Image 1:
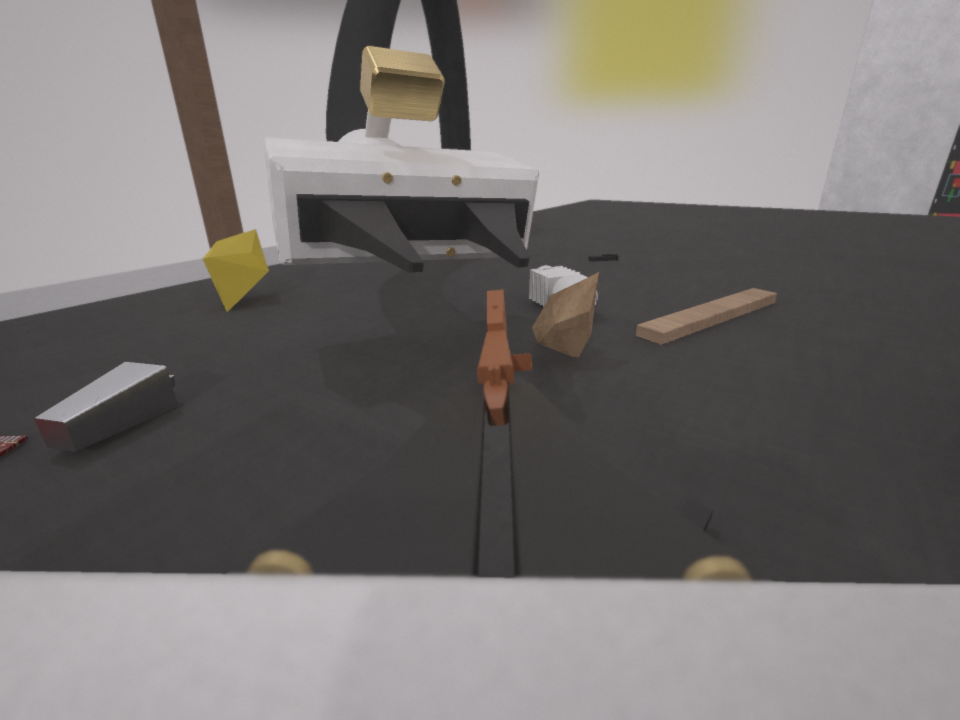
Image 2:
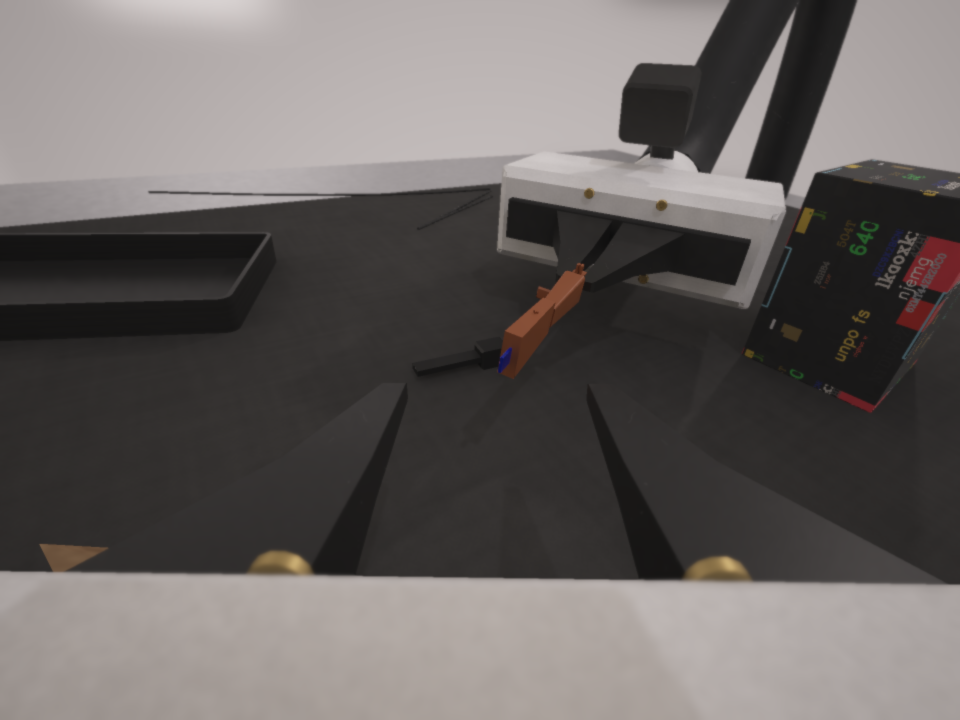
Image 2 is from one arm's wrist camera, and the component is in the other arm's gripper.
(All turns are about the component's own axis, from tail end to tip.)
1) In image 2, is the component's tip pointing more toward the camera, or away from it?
toward
